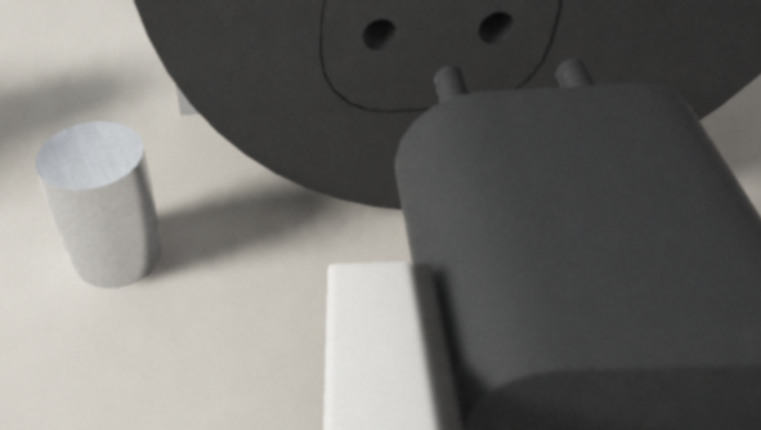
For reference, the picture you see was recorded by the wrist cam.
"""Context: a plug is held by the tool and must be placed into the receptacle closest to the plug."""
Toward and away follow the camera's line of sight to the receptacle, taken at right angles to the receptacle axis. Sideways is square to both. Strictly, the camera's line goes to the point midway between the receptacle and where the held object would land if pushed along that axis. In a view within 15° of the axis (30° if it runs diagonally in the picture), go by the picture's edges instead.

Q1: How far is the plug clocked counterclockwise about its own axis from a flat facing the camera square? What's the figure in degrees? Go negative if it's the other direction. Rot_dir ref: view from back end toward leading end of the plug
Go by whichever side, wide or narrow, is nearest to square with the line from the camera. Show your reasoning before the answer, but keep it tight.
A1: Across its leading end, its midline runs from (434, 76) to (582, 68)
Square to the camera, that would run from (438, 104) to (583, 37)
So it's rolled about 27° clockwise
Final answer: -27

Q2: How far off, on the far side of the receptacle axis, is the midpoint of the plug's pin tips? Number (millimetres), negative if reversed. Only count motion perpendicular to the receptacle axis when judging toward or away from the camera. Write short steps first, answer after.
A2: Leading end at (508, 72), receptacle at (437, 31)
Gap along the axis ≈ 8.9 mm
Pushed straight in, it lands at (496, 43)
Its miss has a component of 34.4 px away from the camera
Scale that way ≈ 5.17 px/mm
Offset = 34.4 / 5.17 = 6.7 mm
Final answer: +6.7

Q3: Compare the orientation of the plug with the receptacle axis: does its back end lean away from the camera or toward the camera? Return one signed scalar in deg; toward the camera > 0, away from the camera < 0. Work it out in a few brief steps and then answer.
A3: If it were straight, the plug would be seen about 36° from end-on
It's seen about 36° from end-on
Its back end leans 36 - 36 = 0°
Final answer: 0
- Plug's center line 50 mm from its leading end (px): (599, 308)
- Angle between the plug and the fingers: 0 degrees
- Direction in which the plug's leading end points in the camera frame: [0.02, -0.76, 0.65]
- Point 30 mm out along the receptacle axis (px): (469, 142)
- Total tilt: 0 degrees
